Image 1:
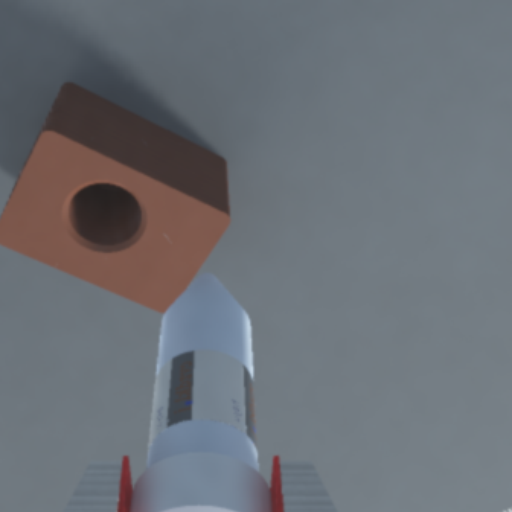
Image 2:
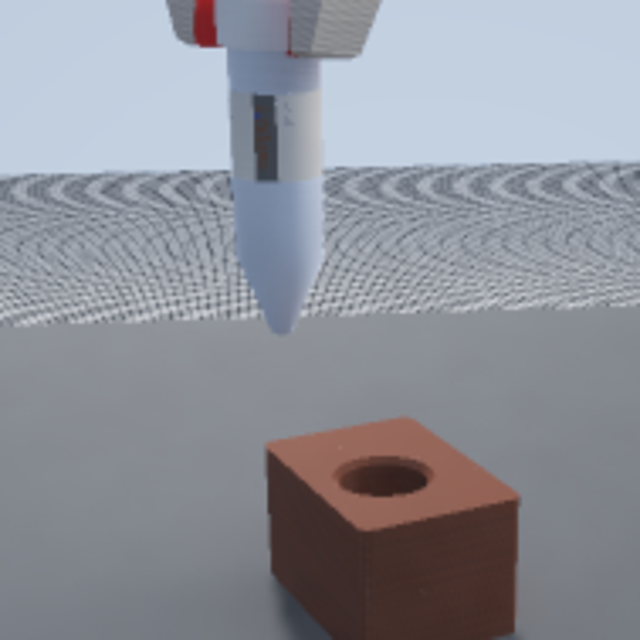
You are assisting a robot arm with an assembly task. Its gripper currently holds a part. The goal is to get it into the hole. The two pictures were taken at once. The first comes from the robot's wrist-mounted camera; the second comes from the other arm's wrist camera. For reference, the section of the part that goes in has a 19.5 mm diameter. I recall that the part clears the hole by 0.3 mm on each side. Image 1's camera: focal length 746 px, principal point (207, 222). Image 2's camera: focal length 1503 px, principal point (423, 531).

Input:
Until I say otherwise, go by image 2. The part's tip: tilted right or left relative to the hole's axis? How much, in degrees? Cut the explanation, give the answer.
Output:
left, 1°
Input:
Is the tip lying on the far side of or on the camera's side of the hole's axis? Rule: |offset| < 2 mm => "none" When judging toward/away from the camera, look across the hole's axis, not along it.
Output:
far side
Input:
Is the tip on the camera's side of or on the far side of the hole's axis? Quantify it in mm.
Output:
far side, 16.9 mm
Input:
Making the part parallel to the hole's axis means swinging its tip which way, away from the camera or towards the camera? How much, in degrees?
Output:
towards, 1°
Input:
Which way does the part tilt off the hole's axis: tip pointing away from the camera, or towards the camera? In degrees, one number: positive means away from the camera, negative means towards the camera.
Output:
1
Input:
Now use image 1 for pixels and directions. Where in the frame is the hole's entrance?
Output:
(104, 217)
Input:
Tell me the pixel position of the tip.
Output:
(207, 281)
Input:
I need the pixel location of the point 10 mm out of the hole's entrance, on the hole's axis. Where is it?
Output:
(100, 237)
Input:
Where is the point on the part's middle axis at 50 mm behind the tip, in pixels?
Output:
(203, 443)
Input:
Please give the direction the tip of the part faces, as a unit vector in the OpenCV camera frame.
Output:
[0.01, -0.52, 0.85]
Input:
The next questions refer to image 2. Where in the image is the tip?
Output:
(282, 331)
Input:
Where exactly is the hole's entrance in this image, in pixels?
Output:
(383, 475)
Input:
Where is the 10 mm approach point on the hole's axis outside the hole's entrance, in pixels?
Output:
(383, 434)
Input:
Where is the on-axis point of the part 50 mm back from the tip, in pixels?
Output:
(275, 103)
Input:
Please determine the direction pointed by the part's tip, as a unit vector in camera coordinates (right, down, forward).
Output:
[-0.01, 0.90, 0.44]
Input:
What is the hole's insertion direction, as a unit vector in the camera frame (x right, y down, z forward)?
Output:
[0.00, 0.90, 0.43]
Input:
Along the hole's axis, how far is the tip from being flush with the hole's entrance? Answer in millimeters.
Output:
28.6 mm
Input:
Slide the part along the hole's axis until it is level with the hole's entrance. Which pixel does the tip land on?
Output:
(287, 449)
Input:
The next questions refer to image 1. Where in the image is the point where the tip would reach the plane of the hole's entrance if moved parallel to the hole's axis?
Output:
(206, 218)
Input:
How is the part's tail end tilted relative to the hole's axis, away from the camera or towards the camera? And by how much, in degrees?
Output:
0°
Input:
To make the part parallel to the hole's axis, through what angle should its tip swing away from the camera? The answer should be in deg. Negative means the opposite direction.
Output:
0
